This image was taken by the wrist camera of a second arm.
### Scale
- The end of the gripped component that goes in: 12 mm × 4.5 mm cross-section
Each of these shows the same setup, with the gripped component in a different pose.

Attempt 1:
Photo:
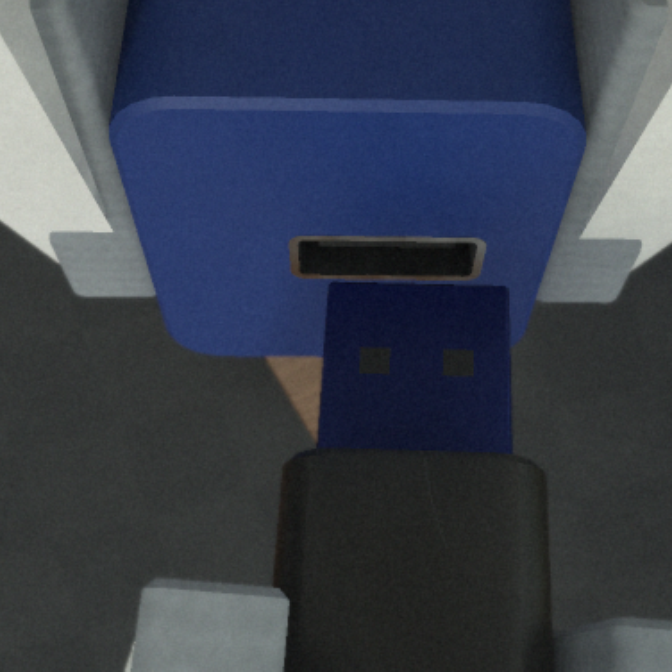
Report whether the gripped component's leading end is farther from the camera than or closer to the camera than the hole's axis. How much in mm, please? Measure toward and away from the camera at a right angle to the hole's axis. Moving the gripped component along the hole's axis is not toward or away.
closer, 1.2 mm
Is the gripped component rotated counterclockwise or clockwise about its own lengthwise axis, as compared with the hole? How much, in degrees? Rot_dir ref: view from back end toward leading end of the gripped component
counterclockwise, 3°
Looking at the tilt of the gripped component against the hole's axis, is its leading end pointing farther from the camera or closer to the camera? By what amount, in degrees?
closer, 1°
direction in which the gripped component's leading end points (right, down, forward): [0.04, -0.86, 0.51]

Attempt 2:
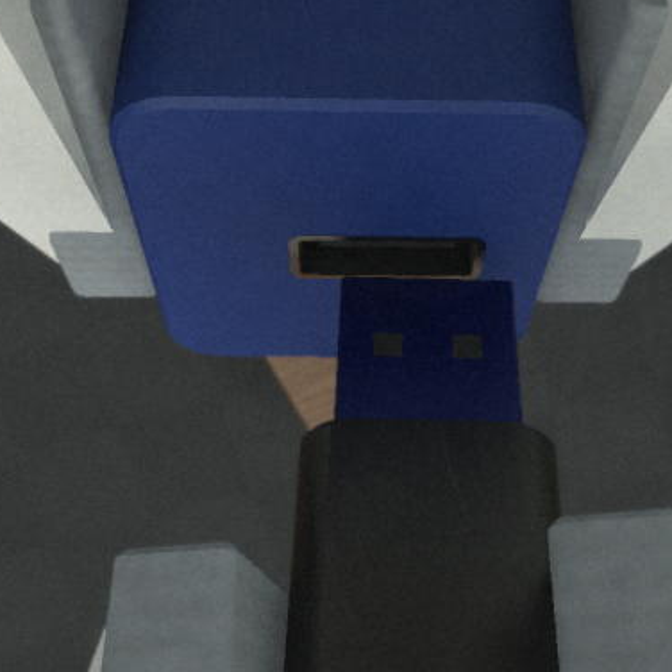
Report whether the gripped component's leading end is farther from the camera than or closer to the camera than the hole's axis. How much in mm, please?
farther, 2.1 mm
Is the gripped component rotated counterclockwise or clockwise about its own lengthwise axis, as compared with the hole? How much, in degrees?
counterclockwise, 1°
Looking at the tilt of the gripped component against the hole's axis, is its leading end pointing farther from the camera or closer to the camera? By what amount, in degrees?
farther, 7°
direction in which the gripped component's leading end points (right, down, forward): [0.02, -0.78, 0.63]

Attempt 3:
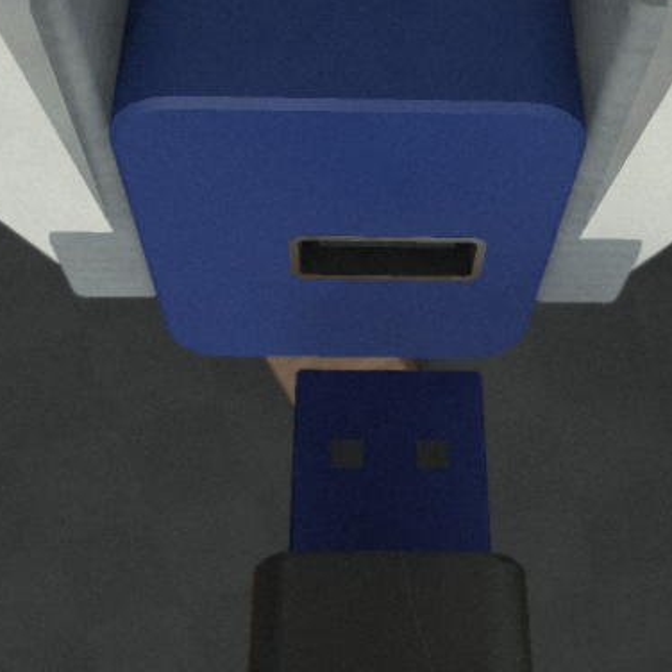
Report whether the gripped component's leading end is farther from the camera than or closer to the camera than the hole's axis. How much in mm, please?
0.0 mm
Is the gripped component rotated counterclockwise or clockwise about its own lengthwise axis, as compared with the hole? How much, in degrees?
0°
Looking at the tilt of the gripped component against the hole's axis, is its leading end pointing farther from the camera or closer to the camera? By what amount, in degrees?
0°
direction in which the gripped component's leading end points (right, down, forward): [0.00, -0.85, 0.52]
